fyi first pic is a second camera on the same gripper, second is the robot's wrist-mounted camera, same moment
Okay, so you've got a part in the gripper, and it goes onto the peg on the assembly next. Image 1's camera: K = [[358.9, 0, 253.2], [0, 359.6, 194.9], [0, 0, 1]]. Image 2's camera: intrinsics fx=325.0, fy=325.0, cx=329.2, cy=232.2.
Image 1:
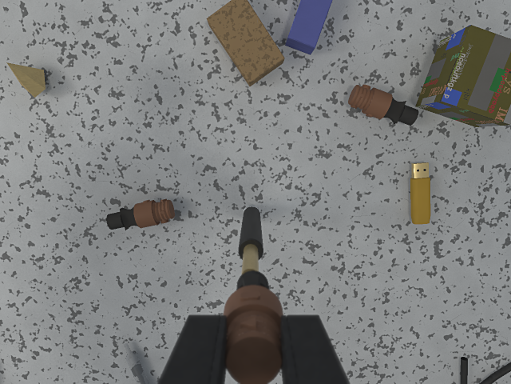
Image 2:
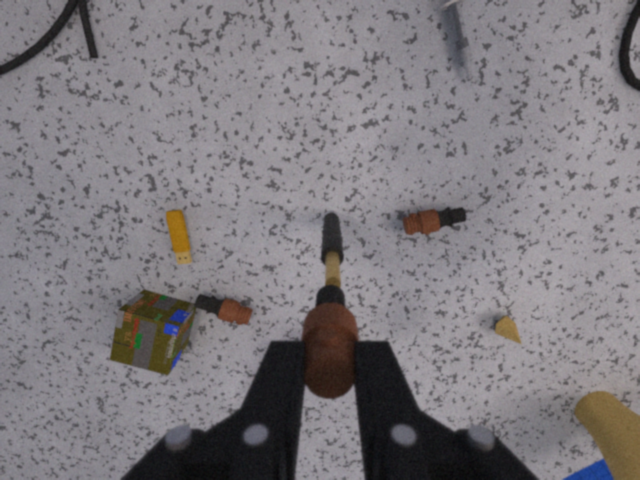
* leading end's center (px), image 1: [252, 285]
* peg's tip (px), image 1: [250, 277]
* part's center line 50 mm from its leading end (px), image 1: [253, 359]
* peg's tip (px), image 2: [333, 284]
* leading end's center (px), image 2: [330, 297]
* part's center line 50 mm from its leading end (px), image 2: [329, 375]
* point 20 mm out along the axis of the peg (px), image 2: [333, 304]
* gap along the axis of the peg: 11.5 mm
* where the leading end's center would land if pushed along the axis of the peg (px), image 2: [330, 286]
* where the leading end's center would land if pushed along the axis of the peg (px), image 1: [252, 275]
